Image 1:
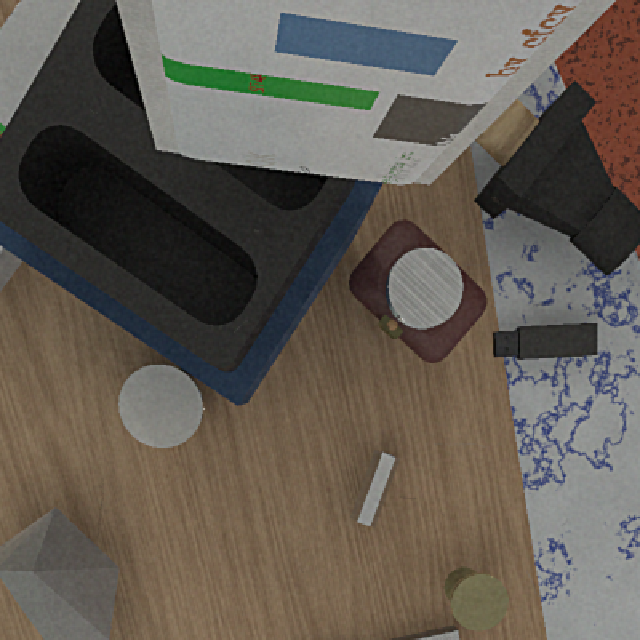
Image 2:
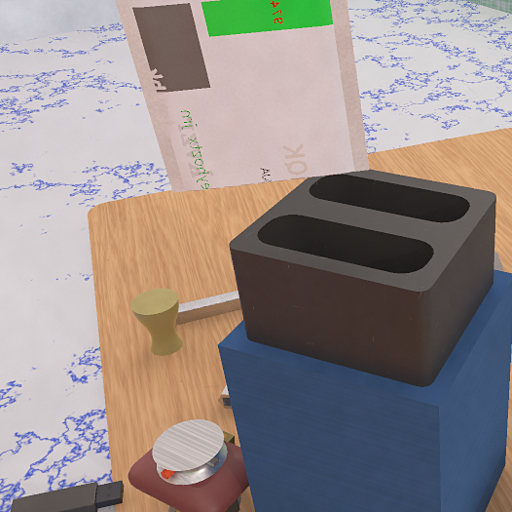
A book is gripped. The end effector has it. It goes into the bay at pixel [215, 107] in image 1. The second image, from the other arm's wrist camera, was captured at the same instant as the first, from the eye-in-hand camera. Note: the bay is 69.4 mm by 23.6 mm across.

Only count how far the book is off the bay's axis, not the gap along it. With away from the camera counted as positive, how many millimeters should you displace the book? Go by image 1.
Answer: 11.6 mm

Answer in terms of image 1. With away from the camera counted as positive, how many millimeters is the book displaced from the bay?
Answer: -11.6 mm

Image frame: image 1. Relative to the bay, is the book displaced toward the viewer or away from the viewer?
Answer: Toward the viewer

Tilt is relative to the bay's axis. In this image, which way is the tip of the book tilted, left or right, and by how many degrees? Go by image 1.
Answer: Left, 3 degrees

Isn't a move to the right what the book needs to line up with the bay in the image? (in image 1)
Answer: No

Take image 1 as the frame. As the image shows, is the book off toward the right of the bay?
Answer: Yes

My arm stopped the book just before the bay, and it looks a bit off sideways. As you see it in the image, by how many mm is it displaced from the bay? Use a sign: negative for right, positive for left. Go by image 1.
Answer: -21.9 mm

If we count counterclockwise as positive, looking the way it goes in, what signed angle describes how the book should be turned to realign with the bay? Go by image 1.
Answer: -30°
